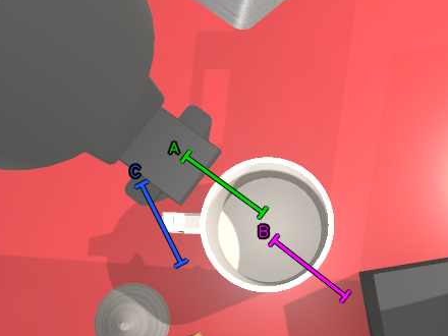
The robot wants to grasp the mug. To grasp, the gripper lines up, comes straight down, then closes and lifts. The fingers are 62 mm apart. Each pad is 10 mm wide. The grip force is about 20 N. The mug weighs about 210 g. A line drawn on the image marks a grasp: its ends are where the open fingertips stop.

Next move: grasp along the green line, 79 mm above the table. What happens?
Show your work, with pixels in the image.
Open fingertips: (185, 156) and (262, 212)
Way in: clear.
Between the pads: nothing. They close 3 mm short of it.
Answer: The fingers miss it, and close on air.
